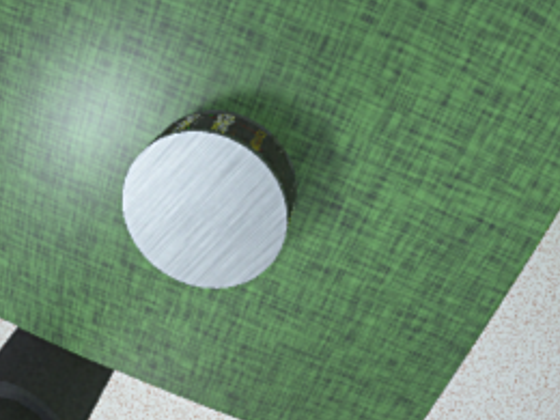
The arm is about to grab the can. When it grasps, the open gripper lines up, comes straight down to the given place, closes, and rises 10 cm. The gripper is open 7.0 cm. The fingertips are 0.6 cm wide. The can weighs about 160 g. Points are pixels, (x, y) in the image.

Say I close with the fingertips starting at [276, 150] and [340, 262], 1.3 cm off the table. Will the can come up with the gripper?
No.
